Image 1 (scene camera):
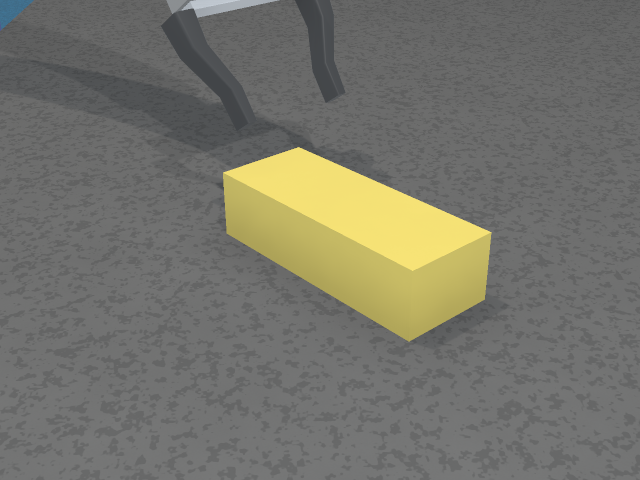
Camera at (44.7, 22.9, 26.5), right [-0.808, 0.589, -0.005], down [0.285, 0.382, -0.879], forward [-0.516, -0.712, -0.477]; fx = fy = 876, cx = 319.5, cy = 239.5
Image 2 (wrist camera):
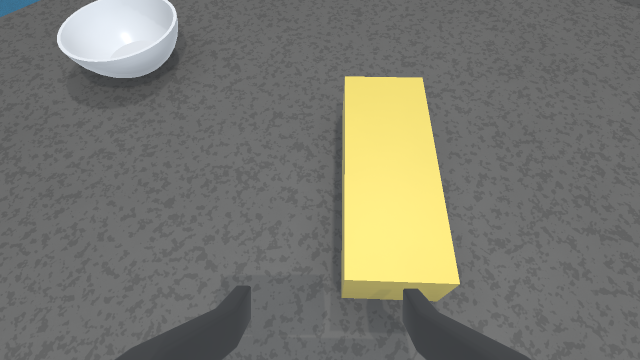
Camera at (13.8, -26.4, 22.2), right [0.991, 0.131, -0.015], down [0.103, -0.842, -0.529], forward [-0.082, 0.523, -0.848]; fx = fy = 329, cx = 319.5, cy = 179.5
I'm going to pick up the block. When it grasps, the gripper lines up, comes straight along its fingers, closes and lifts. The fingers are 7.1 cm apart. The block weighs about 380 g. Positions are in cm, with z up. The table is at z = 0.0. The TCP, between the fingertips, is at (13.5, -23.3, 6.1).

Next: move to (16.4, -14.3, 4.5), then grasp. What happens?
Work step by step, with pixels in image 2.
Open fingertips: (333, 170) and (444, 171)
Their height above the table: 4.5 cm
Way in: clear.
The fingers overlap it by 0.3 cm from their tips.
Width at the pads: 6.1 cm
Once gripped, the pads press on it head-on.
Weight: about 380 g
Center of mass: (385, 176)
The pads can hold that.
Answer: It's held firmly, and lifts cleanly.

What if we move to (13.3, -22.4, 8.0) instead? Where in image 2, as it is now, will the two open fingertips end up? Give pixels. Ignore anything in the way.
(242, 271) and (406, 274)

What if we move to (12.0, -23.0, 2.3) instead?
(239, 308) and (363, 310)

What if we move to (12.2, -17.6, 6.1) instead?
(252, 196) and (379, 197)

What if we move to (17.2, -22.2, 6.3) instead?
(331, 289) and (483, 292)

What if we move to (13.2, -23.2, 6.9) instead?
(240, 296) and (399, 298)

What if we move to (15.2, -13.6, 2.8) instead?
(317, 174) and (418, 175)

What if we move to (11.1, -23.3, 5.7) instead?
(204, 298) and (350, 300)
